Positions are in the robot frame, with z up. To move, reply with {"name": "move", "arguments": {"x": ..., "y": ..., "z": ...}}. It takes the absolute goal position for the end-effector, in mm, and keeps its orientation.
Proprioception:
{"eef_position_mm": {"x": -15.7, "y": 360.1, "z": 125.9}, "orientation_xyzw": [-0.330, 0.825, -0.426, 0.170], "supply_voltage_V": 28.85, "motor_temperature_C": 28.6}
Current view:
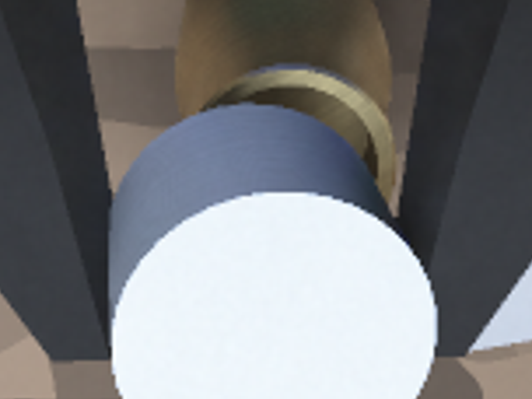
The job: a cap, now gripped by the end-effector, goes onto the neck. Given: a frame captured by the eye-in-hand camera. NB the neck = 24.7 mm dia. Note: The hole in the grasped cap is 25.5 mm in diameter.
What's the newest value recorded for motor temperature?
28.6 C
